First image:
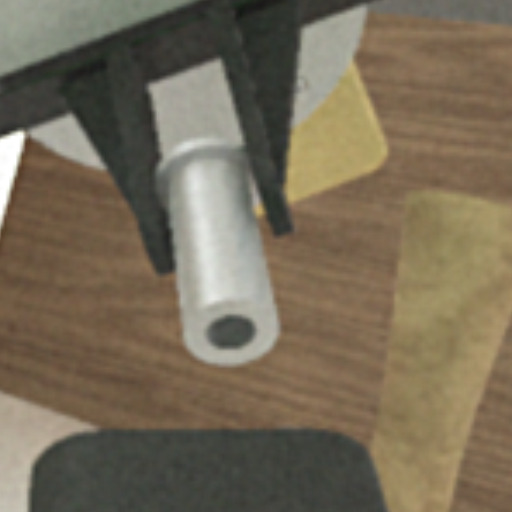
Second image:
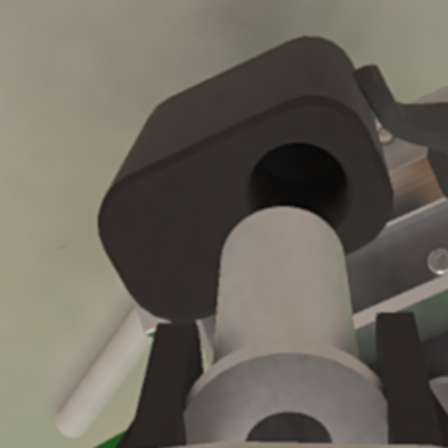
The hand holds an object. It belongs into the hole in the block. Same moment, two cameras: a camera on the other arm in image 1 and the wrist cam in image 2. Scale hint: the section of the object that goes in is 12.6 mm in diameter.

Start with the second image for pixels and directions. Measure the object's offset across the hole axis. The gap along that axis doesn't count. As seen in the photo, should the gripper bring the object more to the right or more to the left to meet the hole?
It should bring it more to the right.
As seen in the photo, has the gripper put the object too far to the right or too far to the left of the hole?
It has put it too far to the left.
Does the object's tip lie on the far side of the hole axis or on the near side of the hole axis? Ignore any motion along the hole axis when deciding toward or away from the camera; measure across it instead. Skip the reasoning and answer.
near side
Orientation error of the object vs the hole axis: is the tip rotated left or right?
left
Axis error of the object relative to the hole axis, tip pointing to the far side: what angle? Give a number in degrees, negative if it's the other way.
-5
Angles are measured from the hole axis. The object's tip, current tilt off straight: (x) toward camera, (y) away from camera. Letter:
x
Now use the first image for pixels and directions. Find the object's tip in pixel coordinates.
(231, 332)
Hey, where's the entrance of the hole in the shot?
(267, 490)
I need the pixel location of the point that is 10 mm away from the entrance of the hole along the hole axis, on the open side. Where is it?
(256, 424)
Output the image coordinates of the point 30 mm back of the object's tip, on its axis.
(209, 191)
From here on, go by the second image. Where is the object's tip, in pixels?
(283, 263)
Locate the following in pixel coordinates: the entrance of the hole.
(298, 192)
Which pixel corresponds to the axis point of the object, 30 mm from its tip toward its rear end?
(288, 430)
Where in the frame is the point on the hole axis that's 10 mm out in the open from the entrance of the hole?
(298, 217)
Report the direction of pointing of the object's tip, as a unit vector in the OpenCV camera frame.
[-0.05, -0.42, 0.91]
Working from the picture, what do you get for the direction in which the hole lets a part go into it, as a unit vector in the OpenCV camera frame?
[-0.02, -0.33, 0.94]
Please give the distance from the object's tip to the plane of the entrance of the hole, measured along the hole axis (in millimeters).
28 mm
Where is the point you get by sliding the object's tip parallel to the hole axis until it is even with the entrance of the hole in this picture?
(286, 185)
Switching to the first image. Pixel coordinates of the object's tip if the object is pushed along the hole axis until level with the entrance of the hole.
(258, 499)
